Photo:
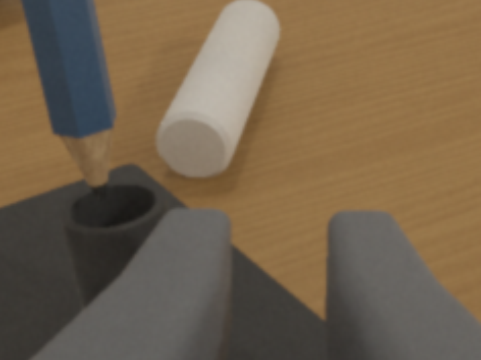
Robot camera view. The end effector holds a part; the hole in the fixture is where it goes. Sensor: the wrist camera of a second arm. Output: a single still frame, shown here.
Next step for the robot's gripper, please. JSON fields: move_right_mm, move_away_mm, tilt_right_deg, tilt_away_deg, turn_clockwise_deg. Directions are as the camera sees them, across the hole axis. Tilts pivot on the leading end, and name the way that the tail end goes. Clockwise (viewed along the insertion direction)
{"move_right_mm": 1.5, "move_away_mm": 0.4, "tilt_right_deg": 0, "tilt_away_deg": 0, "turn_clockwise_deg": 0}

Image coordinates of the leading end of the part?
(101,199)

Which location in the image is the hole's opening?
(112,205)

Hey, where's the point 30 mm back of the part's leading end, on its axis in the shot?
(60,9)

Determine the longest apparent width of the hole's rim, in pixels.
88 px

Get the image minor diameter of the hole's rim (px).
40 px

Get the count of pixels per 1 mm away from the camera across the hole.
3.0

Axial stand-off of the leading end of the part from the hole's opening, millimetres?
1.7 mm

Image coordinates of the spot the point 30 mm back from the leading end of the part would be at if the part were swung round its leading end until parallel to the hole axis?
(59,9)

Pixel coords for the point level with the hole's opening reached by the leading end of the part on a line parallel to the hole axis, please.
(103,208)
